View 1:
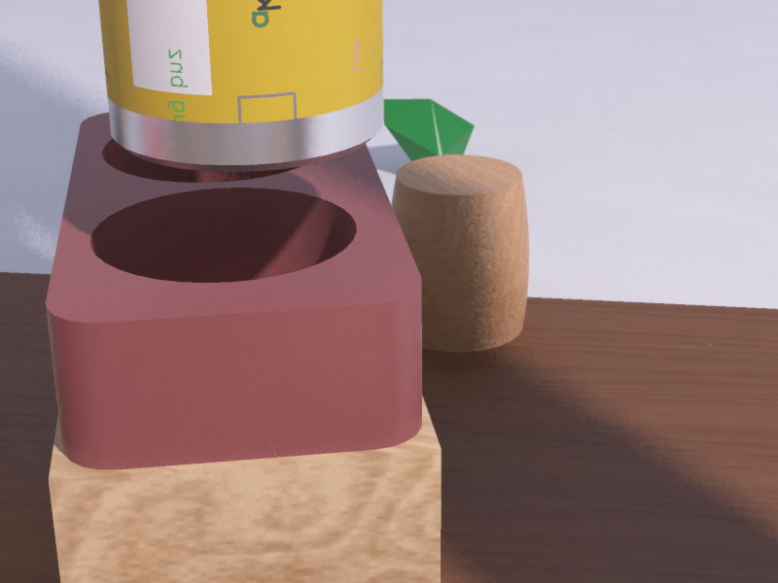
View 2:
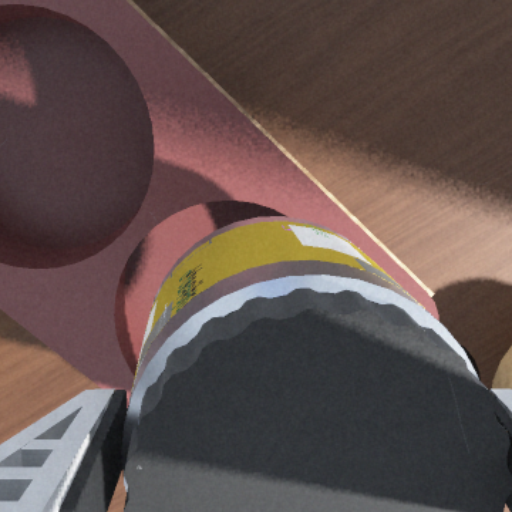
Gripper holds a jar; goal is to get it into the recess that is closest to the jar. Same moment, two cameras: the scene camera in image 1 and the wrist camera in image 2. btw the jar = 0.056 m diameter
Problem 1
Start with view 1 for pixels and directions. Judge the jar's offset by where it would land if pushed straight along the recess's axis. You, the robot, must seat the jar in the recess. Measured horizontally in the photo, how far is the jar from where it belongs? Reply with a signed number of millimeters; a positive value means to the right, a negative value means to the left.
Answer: +6 mm
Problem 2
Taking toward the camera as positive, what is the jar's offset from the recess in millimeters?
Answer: 6 mm
